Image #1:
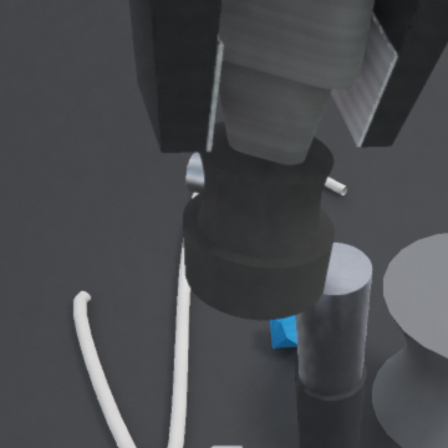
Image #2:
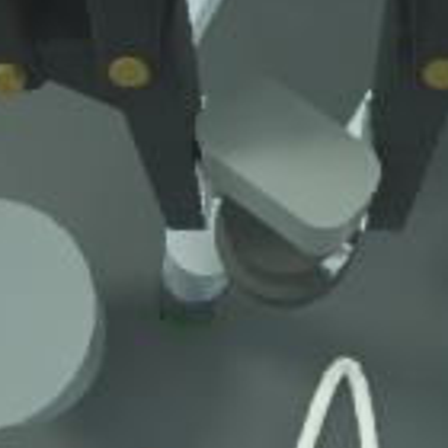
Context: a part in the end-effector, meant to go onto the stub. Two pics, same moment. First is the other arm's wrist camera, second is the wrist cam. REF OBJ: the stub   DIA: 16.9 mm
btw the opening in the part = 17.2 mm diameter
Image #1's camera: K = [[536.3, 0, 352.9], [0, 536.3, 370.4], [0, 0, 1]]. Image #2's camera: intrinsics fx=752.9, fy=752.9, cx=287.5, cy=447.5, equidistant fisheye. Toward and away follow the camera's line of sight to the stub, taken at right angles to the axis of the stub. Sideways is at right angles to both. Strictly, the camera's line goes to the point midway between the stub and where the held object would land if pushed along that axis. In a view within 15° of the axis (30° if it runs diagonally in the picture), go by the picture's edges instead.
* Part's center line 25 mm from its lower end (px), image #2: x=286, y=210
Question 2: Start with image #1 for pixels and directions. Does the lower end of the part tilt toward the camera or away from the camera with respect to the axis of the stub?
Toward
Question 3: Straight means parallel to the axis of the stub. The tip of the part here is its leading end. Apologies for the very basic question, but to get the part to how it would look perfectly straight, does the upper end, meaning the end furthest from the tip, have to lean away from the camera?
No
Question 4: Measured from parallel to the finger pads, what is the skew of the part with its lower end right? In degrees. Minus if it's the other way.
0.0
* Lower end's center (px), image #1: x=256, y=274
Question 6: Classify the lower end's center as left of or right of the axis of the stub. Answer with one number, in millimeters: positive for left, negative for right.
+15.8
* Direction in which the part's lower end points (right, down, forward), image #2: [0.00, -0.04, 1.00]
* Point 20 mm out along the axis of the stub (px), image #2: x=214, y=209
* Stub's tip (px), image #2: x=206, y=235
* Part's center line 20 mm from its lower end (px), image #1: x=264, y=183
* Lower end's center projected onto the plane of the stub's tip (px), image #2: x=284, y=245
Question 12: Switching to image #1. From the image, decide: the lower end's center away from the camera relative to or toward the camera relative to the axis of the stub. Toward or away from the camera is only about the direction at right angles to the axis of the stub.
Toward
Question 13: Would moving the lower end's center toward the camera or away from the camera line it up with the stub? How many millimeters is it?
Away, 4.3 mm
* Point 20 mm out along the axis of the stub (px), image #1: x=334, y=183
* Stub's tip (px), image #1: x=332, y=267
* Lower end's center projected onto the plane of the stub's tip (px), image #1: x=257, y=283
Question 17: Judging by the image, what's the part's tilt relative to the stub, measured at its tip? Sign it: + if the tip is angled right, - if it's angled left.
-9.1°
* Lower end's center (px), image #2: x=286, y=242
